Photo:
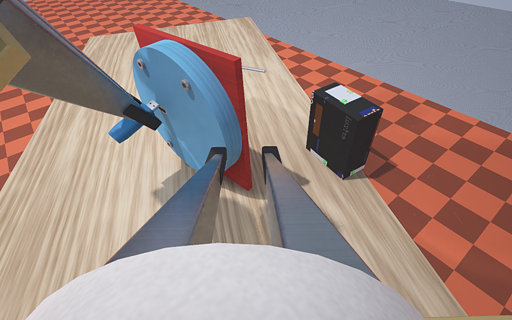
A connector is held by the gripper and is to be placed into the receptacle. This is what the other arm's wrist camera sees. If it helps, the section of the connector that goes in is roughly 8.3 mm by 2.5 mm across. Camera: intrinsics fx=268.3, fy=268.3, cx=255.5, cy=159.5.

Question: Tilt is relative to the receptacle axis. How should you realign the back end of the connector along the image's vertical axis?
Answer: Tilt it up
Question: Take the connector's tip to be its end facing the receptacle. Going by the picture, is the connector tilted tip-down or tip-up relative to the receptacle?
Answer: tip-up
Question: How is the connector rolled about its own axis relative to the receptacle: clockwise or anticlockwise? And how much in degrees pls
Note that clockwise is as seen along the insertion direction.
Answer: Can't tell exactly from this view: somewhere between 31.0 degrees clockwise and 8.0 degrees anticlockwise. I'd look again from closer, or from another side.
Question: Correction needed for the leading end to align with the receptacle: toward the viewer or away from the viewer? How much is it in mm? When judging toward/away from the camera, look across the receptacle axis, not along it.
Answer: away, 1.9 mm
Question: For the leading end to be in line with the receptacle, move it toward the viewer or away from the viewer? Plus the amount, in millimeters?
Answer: away, 1.9 mm
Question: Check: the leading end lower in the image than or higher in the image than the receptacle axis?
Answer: higher
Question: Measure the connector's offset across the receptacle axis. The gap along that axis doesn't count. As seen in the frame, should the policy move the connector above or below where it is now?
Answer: Below
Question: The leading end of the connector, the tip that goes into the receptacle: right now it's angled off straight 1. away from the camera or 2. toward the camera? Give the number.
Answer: 2
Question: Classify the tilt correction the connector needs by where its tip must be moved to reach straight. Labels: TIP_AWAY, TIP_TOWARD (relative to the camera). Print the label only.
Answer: TIP_AWAY
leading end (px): x=156, y=102
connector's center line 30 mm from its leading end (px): x=123, y=130
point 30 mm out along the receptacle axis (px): x=125, y=129
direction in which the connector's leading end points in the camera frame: [0.62, -0.70, 0.34]
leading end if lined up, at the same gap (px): x=160, y=110
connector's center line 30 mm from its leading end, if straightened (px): x=118, y=122
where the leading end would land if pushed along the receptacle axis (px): x=158, y=101
